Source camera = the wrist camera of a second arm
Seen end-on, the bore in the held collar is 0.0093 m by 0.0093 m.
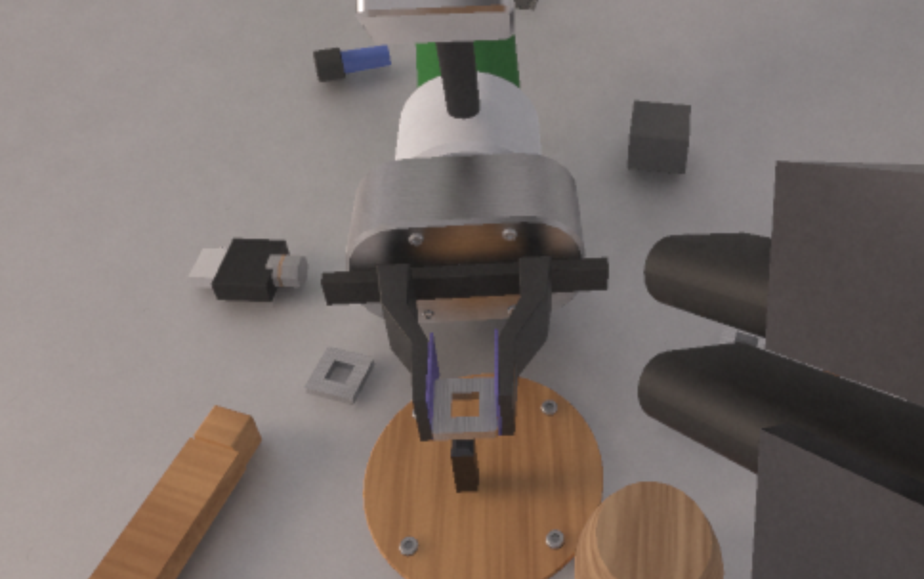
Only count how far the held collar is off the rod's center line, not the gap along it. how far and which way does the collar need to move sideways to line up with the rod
2.4 mm left

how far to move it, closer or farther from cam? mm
closer, 4.1 mm
